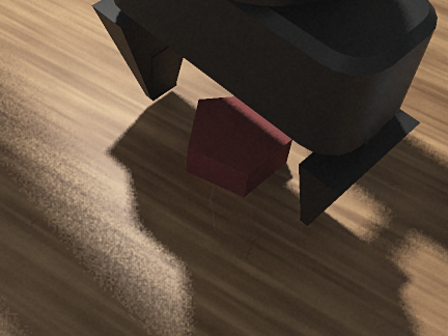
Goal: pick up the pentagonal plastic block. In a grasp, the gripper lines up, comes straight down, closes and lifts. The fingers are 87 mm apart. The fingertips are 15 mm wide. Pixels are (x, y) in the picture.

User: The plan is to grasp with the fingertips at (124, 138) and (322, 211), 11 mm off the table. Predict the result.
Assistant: It's held firmly, and lifts cleanly.
